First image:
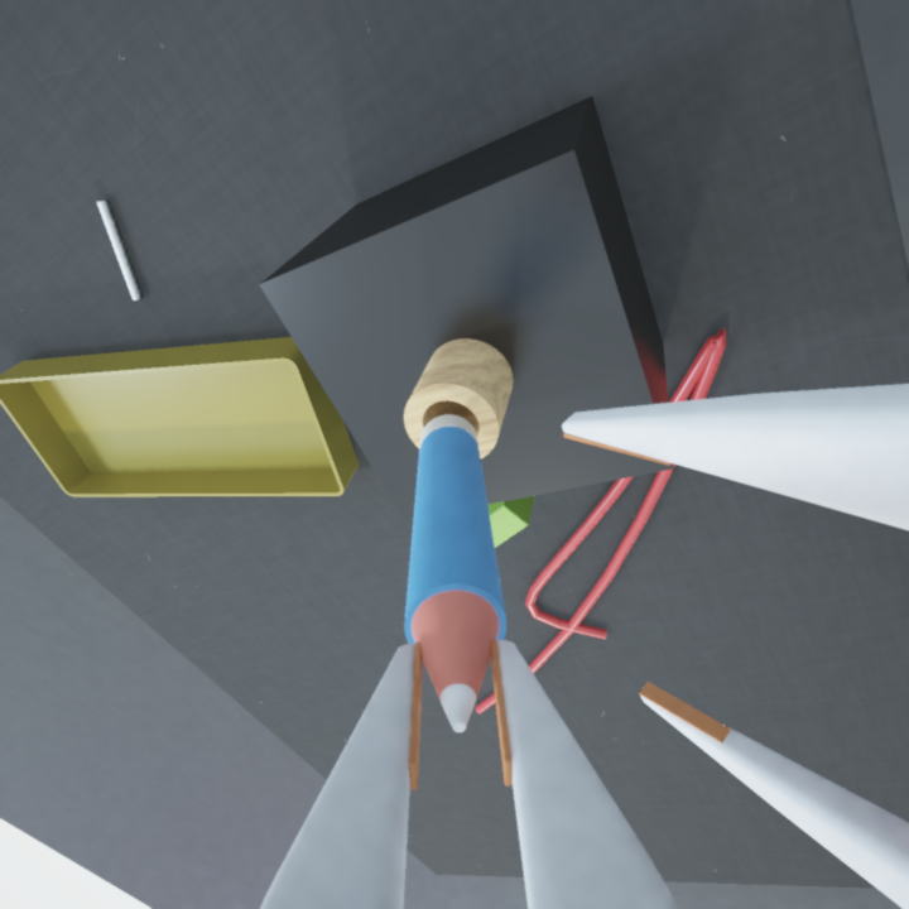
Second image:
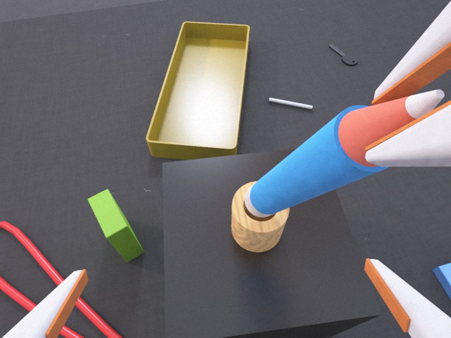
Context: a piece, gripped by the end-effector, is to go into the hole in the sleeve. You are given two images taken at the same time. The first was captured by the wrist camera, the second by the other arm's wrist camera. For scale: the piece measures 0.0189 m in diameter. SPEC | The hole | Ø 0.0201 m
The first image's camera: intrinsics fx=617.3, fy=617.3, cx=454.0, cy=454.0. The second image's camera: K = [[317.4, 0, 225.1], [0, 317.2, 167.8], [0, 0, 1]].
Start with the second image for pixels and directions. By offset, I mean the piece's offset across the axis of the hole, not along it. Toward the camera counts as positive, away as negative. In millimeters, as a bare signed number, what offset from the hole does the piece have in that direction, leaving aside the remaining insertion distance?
1.3
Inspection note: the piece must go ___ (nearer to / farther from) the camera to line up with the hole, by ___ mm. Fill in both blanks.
Farther from, 1.3 mm
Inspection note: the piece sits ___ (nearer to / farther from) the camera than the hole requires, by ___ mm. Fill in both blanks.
Nearer to, 1.3 mm
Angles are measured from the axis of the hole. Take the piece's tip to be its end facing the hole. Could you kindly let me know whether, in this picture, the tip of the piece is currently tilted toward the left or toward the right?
The tip is tilted toward the left.
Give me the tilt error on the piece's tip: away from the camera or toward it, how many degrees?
Away from the camera, 15°
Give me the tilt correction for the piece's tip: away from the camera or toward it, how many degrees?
Toward the camera, 15°
